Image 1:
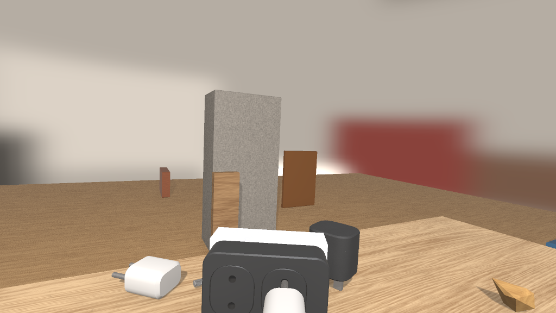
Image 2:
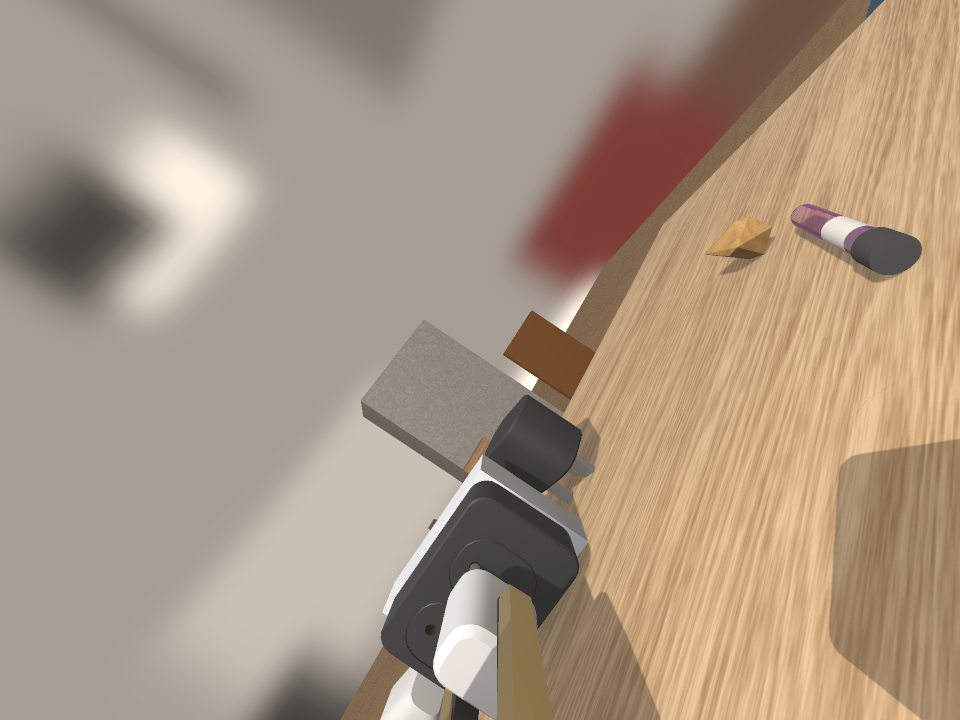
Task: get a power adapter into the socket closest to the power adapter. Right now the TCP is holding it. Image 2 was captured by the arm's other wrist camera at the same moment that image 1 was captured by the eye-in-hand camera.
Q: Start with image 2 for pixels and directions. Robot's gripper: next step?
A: It's lined up and straight, so push it straight in.
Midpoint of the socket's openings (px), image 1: (283, 295)
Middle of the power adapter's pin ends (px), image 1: (284, 296)
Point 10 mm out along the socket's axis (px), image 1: (283, 305)
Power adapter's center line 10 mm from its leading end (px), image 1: (284, 305)
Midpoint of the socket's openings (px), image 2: (493, 579)
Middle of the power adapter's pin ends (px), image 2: (493, 579)
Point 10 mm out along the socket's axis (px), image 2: (492, 594)
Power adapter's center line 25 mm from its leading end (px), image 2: (490, 618)
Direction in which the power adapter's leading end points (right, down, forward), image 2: [0.07, -0.06, 1.00]
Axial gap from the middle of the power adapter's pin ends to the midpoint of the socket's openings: 0.5 mm
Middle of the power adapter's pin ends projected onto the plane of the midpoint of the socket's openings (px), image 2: (493, 579)
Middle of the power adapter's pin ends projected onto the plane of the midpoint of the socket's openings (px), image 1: (284, 295)
